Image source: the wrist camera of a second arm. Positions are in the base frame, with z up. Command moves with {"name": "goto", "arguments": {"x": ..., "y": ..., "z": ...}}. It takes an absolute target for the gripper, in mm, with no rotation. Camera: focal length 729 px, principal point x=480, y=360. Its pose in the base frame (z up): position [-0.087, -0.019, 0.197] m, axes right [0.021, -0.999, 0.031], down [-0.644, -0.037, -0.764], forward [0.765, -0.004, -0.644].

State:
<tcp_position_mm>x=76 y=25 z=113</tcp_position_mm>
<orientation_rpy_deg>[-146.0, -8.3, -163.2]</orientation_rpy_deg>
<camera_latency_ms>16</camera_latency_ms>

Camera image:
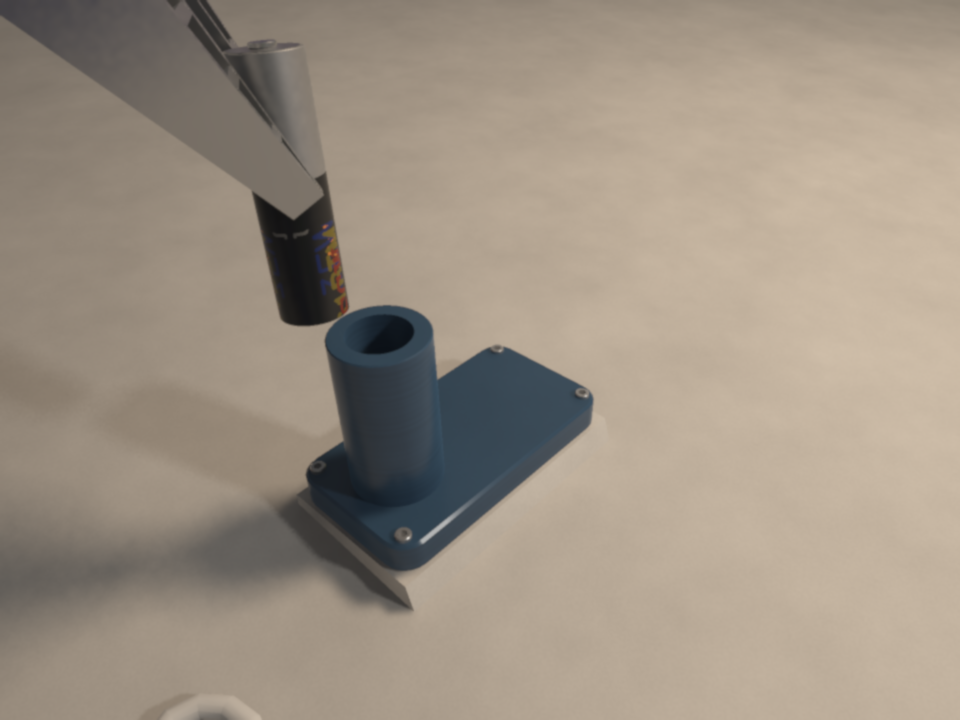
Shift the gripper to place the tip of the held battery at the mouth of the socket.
{"name": "goto", "arguments": {"x": 79, "y": 9, "z": 104}}

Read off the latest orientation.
[-146.0, -8.3, -163.2]
